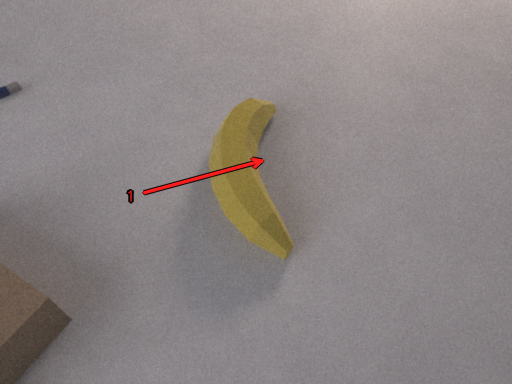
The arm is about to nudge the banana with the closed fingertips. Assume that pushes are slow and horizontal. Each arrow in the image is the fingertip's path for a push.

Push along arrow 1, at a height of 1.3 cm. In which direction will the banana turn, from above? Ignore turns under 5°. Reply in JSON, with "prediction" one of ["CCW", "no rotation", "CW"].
{"prediction": "CCW"}
